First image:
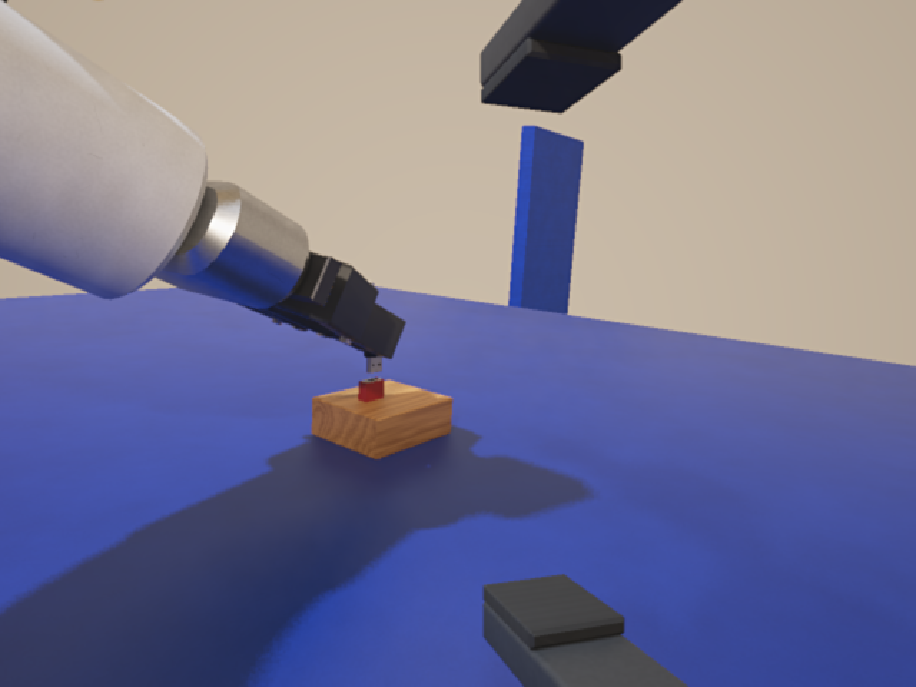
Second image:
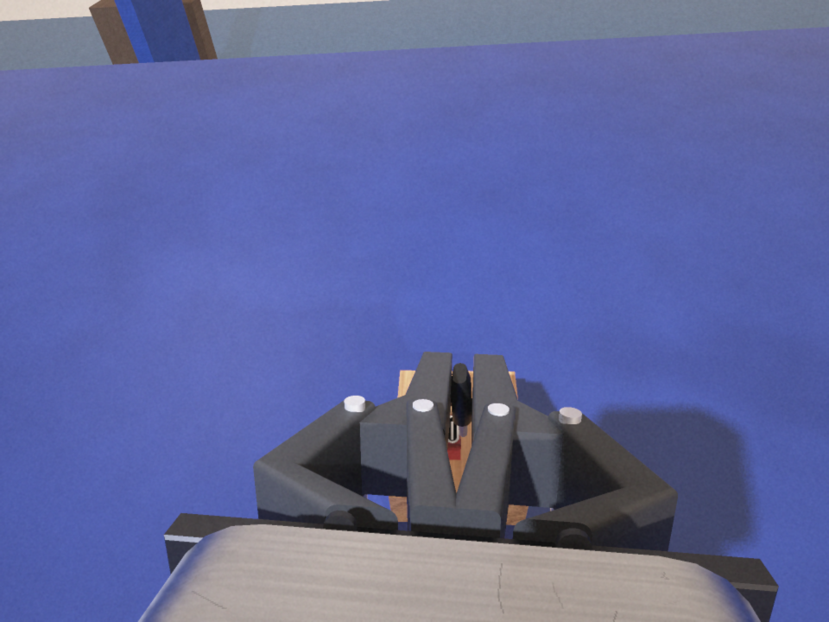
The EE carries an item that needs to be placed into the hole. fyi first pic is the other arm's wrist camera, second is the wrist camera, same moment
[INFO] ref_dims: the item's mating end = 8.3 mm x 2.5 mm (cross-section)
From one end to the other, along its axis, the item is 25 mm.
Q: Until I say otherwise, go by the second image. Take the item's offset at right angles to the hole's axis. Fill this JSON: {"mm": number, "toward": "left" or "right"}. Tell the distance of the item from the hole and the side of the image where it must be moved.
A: {"mm": 3.4, "toward": "left"}

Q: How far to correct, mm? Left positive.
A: 3.4 mm

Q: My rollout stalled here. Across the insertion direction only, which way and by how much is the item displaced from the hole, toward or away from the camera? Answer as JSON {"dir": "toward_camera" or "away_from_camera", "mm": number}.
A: {"dir": "toward_camera", "mm": 1.8}

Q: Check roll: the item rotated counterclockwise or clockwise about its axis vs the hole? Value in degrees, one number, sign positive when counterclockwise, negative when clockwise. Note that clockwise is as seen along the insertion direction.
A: -3

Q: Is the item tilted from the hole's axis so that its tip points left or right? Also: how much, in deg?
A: 4 degrees right

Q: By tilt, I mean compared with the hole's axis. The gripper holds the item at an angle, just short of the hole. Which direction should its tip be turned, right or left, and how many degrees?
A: Left, 4 degrees
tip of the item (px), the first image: (374, 371)
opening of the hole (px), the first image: (371, 379)
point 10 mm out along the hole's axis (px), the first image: (372, 358)
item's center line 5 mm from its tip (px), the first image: (374, 360)
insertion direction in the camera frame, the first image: [-0.06, 0.98, 0.20]
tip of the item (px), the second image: (463, 425)
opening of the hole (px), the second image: (452, 429)
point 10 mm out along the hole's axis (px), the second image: (452, 410)
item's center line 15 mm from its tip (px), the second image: (461, 395)
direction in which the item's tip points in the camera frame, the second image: [0.10, 0.74, 0.66]
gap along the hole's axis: 4.8 mm
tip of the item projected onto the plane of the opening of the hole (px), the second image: (463, 434)
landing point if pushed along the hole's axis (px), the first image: (373, 382)

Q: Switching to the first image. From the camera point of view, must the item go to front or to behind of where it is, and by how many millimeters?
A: To behind, 3.7 mm

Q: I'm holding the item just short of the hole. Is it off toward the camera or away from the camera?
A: It's off toward the camera.
